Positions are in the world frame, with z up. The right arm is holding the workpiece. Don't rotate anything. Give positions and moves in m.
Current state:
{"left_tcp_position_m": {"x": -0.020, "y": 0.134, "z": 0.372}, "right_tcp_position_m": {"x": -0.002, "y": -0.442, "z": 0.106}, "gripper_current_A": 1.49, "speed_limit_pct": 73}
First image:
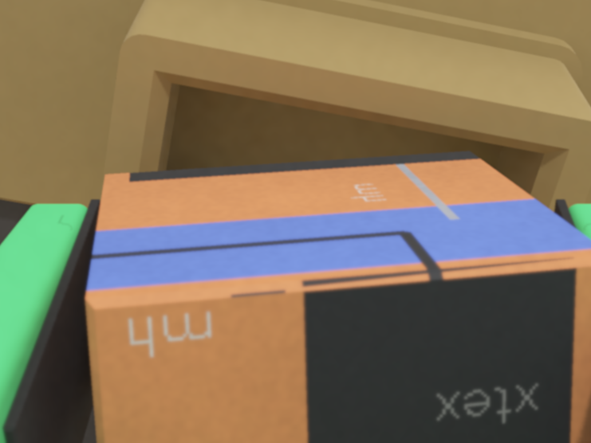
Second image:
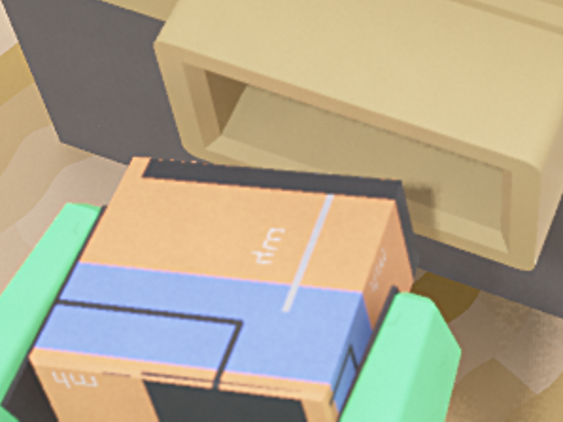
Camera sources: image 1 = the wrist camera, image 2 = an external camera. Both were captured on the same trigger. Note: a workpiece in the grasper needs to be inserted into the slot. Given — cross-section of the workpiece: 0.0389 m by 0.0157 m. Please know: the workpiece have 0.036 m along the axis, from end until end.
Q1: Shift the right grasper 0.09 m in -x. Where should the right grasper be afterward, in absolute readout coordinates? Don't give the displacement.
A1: {"x": -0.092, "y": -0.442, "z": 0.106}
